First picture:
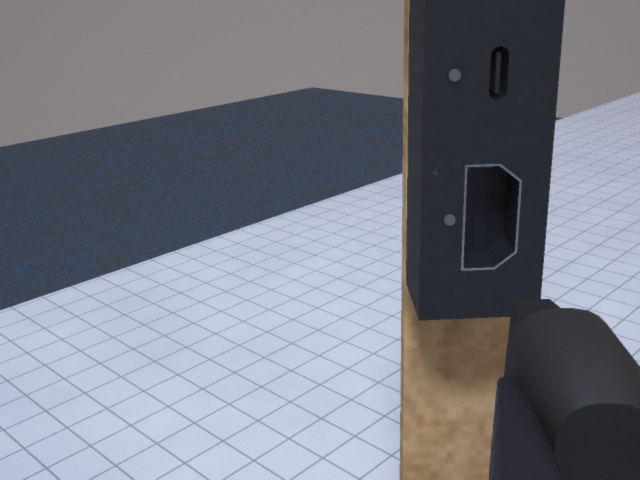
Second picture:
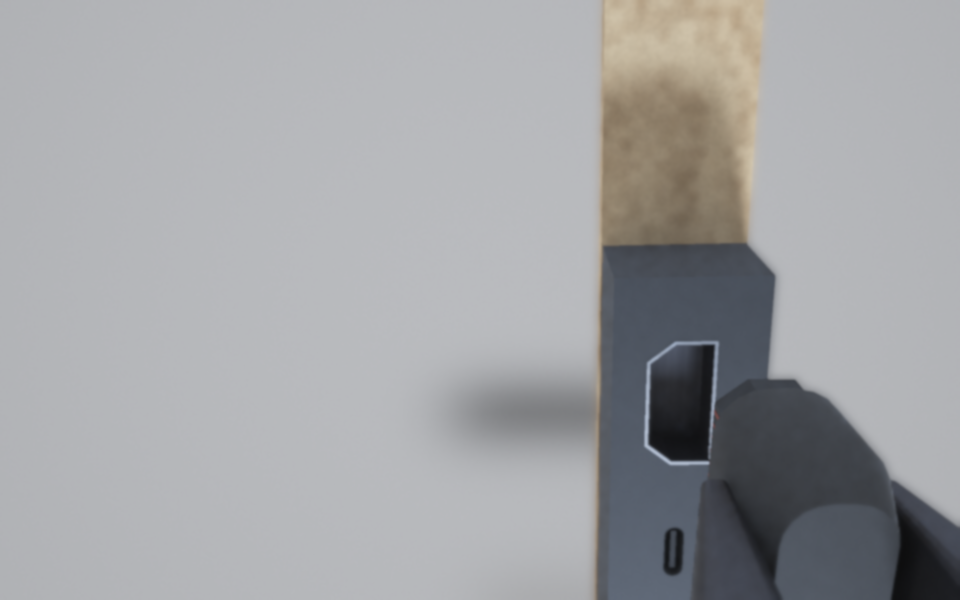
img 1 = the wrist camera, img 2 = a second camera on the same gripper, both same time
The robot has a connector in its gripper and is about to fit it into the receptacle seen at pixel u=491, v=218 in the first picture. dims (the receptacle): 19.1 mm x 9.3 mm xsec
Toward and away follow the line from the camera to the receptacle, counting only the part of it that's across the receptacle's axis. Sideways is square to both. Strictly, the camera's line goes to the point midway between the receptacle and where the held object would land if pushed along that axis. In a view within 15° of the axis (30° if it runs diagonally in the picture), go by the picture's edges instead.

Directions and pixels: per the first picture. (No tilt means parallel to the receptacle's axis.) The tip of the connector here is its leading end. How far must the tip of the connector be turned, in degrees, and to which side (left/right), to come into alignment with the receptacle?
2.4 degrees, left

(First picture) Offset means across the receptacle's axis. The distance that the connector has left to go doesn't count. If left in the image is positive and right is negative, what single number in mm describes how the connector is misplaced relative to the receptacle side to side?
+1 mm

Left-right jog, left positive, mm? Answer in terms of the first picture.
-1 mm

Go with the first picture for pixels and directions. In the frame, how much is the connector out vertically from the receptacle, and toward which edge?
10 mm, toward the bottom edge

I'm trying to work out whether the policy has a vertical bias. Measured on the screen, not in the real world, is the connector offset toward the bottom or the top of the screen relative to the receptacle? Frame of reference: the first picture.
Bottom

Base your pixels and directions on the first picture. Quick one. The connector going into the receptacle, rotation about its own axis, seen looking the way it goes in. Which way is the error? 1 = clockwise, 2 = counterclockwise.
1

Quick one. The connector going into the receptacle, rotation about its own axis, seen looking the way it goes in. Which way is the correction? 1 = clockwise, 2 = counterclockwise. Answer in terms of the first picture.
2

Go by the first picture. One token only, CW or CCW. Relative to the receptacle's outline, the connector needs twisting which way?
CCW
